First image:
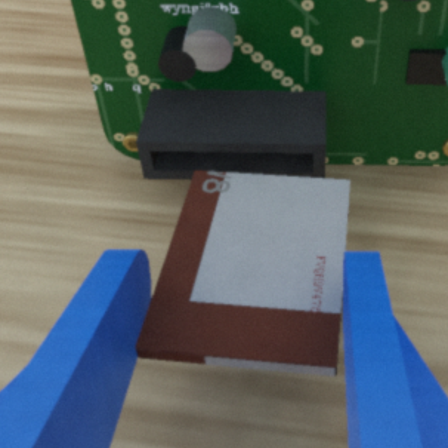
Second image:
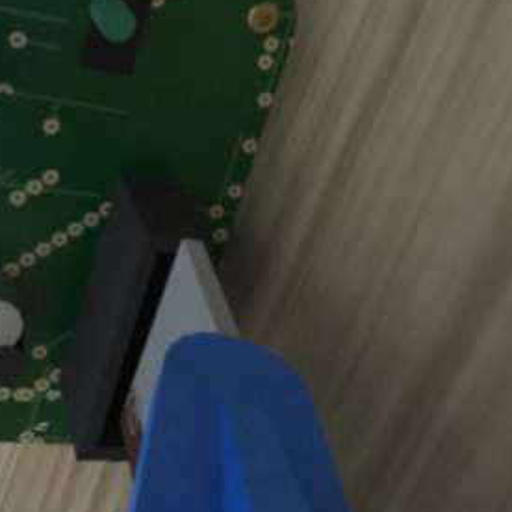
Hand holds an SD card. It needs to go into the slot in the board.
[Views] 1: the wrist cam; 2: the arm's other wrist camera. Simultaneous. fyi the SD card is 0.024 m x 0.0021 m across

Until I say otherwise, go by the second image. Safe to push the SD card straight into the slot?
Not yet. Tilt the SD card's rear end 4 degrees right and 3 degrees towards the camera, pivoting on its leading end. Move the SD card 2 mm left and 7 mm away from the camera. Then guide it straight in.
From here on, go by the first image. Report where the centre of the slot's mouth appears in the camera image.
(232, 162)
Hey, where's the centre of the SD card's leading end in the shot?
(272, 179)
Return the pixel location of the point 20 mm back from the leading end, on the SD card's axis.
(251, 282)
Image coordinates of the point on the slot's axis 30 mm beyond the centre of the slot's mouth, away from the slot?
(210, 322)
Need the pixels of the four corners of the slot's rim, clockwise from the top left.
(149, 150), (313, 153), (313, 173), (153, 170)
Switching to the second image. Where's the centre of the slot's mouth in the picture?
(144, 352)
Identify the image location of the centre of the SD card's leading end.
(159, 332)
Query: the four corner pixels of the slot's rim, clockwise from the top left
(158, 250), (194, 254), (131, 448), (96, 447)
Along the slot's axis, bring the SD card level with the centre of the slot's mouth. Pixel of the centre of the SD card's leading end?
(146, 300)
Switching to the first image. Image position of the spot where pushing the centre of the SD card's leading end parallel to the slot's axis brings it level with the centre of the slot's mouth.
(273, 155)
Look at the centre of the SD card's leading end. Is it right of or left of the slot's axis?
right
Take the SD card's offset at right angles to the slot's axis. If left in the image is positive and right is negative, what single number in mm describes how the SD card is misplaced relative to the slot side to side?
-7 mm
